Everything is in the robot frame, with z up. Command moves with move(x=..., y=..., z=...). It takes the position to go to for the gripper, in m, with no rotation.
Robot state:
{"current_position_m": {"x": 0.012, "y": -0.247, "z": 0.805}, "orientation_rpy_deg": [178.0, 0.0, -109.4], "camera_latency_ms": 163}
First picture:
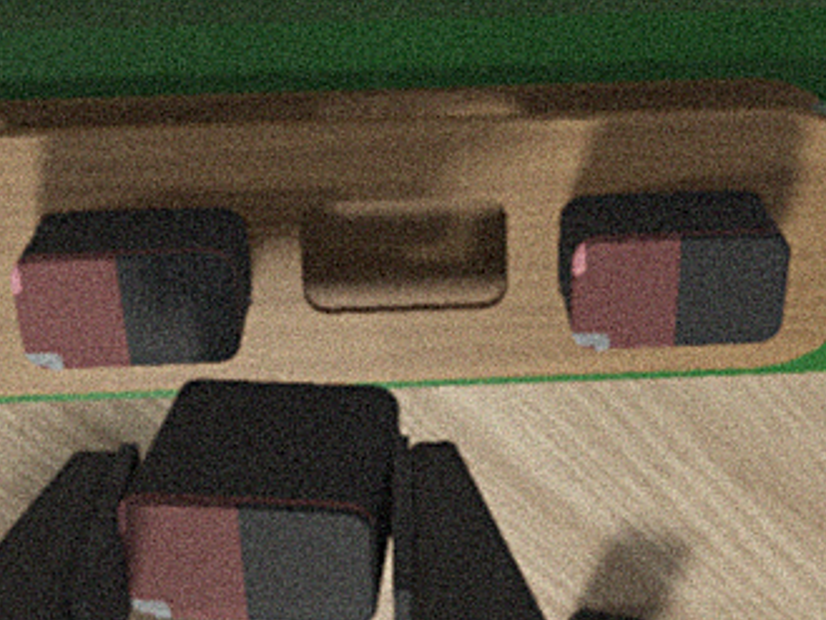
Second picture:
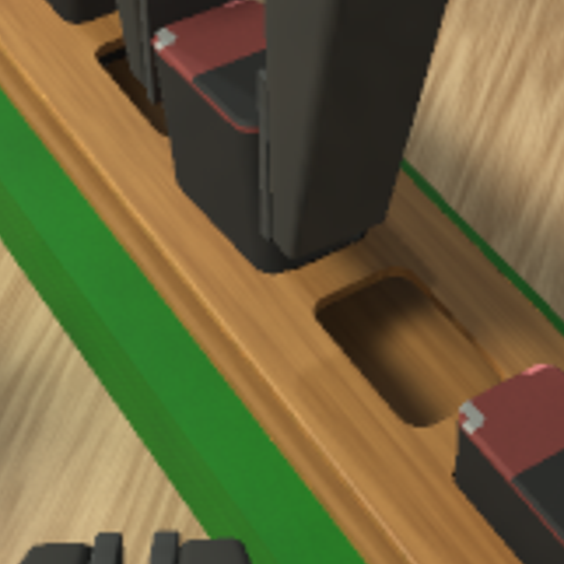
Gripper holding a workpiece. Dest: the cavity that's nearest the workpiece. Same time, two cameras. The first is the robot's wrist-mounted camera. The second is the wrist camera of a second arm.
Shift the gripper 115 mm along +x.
move(x=0.127, y=-0.247, z=0.805)
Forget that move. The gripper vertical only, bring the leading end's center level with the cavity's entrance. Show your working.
Now at {"x": 0.012, "y": -0.247, "z": 0.805}
Move by {"x": 0.000, "y": 0.000, "z": -0.020}
x: 0.012 + 0.000 = 0.012
y: -0.247 + 0.000 = -0.247
z: 0.805 - 0.020 = 0.785
=> move(x=0.012, y=-0.247, z=0.785)
